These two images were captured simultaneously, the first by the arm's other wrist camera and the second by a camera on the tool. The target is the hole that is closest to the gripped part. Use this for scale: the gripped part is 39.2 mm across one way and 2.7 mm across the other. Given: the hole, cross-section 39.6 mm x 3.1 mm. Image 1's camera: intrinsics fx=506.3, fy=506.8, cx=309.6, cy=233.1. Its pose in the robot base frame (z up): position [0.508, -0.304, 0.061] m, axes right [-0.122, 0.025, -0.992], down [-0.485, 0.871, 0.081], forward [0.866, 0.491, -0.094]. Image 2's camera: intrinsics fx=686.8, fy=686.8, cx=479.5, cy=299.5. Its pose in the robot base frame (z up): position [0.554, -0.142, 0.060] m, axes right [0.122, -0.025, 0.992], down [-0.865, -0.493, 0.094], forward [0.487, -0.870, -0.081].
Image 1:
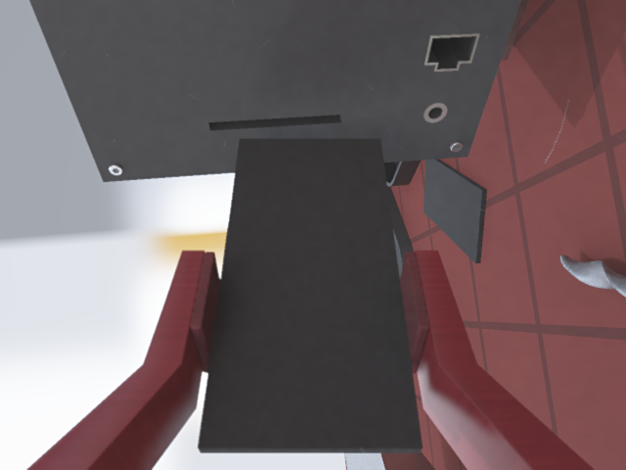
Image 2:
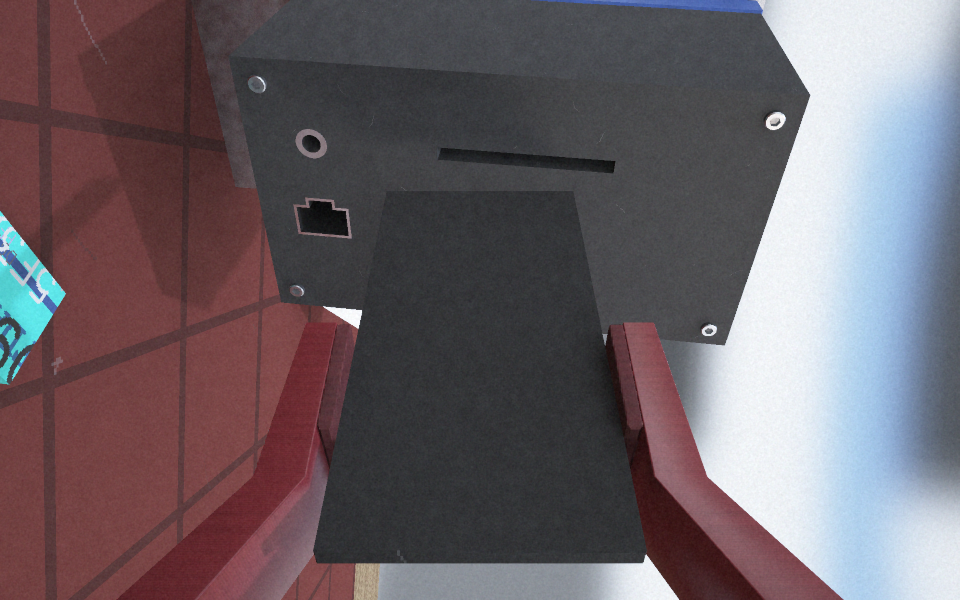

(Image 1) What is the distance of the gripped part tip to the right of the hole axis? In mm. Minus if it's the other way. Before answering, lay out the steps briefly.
Leading end at (310, 141), hole at (276, 122)
Gap along the axis ≈ 12.7 mm
Pushed straight in, it lands at (304, 114)
Its miss has a component of 29.2 px right
Scale that way ≈ 3.37 px/mm
Offset = 29.2 / 3.37 = 8.7 mm
Answer: 8.7
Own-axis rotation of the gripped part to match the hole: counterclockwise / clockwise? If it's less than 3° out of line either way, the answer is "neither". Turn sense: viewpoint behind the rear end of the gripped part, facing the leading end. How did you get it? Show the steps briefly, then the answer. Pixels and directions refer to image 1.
Across its leading end, its midline runs from (240, 141) to (380, 141)
Matched to the hole, that would run from (239, 140) to (380, 143)
So it's rolled about 1° counterclockwise
Answer: neither
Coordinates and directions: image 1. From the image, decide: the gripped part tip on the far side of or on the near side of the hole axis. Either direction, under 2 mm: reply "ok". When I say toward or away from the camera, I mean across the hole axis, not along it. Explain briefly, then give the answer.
Image 1: leading end at (310, 141), hole at (276, 122)
Image 2: leading end at (480, 196), hole at (524, 160)
Let g be the gap along the axis, d the offset away from image 1's camera, and s the offset to the right in image 1
s ≈ 8.7 mm
In image 1 it looks 6.3 mm out along the axis: 0.61 g + 0.79 d - 0.04 s = 6.3
In image 2 it looks 8.7 mm out along the axis: 0.47 g - 0.86 d + 0.17 s = 8.7
Solving: g = 12.7 mm, d = -1.4 mm
Answer: ok
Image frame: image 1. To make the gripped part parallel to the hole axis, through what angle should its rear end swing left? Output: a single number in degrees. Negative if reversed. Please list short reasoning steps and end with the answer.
Leading end at (310, 141)
50 mm back along its center line: (310, 293)
If it were straight, that would be at (338, 291)
The difference has a component of 28.2 px left
At about 4.61 px/mm, that's 28.2 / 4.61 = 6.1 mm
Its rear end leans asin(6.1 / 50) = 7° that way, so its leading end points right
Answer: -7
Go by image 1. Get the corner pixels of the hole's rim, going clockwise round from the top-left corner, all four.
(208, 122), (342, 114), (341, 122), (210, 130)
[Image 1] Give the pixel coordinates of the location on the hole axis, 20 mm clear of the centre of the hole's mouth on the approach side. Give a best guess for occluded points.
(282, 168)
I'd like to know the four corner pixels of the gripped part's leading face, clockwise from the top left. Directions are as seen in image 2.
(386, 190), (573, 190), (572, 201), (387, 201)
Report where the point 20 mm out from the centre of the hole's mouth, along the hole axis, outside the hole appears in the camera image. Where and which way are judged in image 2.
(517, 208)
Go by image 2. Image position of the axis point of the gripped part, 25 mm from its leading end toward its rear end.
(480, 266)
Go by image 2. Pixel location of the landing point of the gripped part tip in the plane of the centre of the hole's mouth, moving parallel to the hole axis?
(486, 167)
